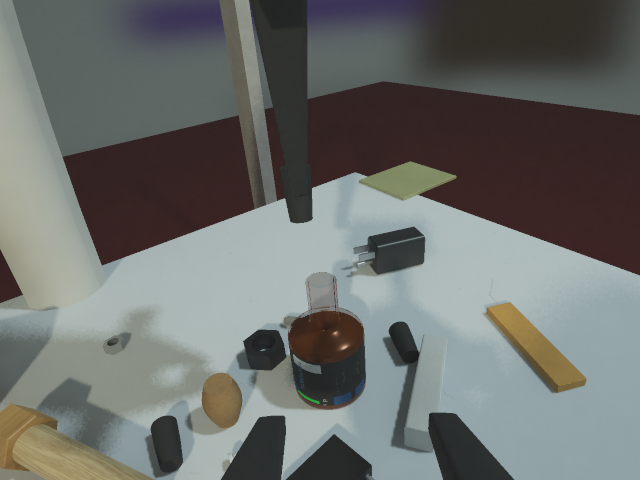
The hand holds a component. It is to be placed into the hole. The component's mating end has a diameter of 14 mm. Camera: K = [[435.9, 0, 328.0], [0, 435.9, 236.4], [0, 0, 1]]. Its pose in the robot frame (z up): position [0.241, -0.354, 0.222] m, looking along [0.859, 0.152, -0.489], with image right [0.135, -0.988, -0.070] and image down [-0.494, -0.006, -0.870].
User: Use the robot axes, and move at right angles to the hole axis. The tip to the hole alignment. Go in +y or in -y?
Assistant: -y

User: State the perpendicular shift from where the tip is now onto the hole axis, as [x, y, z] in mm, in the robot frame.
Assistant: [4.3, -6.2, 0.0]

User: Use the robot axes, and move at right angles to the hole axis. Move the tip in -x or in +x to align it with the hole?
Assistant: +x

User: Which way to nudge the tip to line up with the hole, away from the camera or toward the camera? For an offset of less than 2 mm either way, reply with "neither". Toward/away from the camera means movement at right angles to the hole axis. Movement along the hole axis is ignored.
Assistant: away

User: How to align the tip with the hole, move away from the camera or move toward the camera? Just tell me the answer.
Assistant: away

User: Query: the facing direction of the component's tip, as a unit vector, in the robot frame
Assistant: [-0.17, -0.05, -0.98]

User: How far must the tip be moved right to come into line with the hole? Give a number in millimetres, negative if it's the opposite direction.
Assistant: +7.0

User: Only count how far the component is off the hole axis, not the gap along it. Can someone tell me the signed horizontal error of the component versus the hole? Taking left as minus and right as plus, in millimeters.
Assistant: -7.0 mm

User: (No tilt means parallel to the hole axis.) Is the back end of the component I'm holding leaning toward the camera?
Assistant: No.

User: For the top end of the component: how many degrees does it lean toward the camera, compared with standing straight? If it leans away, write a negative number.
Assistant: -10°
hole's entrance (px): (320, 280)
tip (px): (301, 219)
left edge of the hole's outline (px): (308, 281)
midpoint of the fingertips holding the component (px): (298, 185)
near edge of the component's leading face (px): (301, 223)
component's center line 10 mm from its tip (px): (299, 200)
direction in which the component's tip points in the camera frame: [0.09, 0.94, 0.33]
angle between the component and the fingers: 10 degrees
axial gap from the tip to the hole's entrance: 40.9 mm
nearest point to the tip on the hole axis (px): (314, 215)
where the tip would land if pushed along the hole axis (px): (308, 284)
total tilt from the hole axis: 10 degrees
